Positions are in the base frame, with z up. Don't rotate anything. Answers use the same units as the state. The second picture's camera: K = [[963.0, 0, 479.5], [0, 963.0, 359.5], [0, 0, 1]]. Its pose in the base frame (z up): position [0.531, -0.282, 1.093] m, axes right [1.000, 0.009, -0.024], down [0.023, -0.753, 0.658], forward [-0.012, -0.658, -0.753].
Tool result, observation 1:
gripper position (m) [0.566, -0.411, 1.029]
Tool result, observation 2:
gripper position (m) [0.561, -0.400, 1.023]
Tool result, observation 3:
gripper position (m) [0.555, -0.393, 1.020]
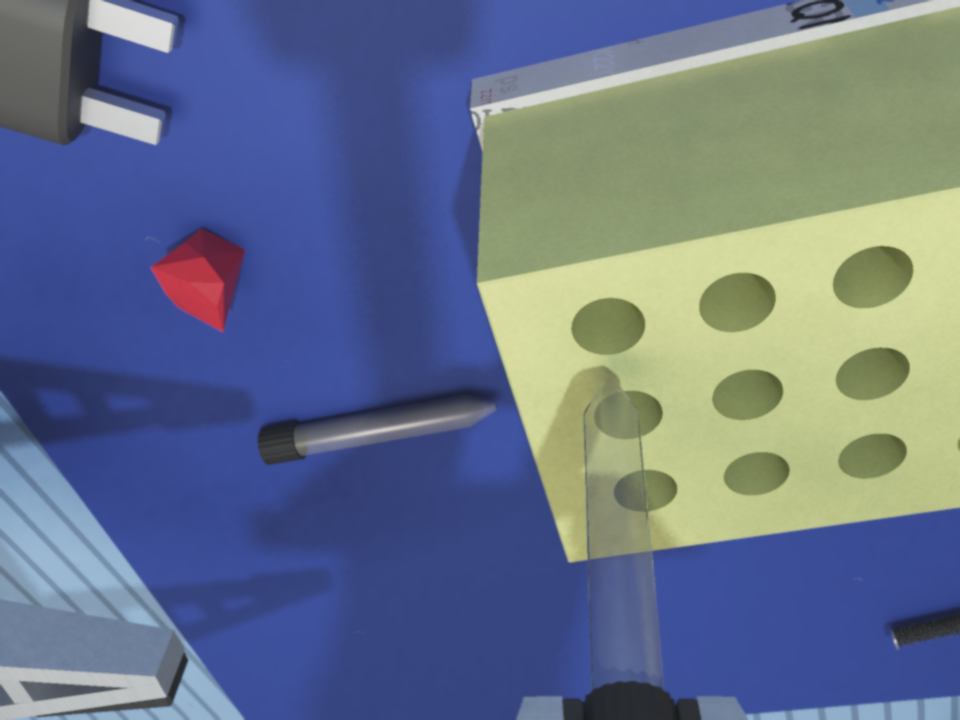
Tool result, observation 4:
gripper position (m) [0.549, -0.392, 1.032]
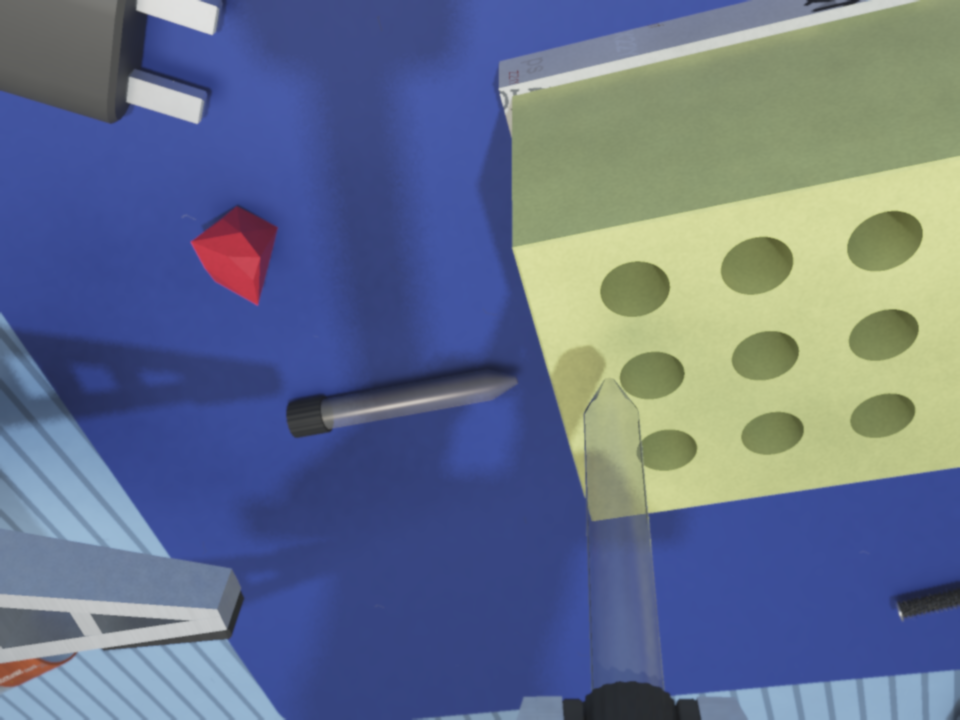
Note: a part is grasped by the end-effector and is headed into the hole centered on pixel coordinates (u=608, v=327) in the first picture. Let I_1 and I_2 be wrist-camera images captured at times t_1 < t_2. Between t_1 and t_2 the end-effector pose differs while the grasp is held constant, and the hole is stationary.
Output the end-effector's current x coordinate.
0.549
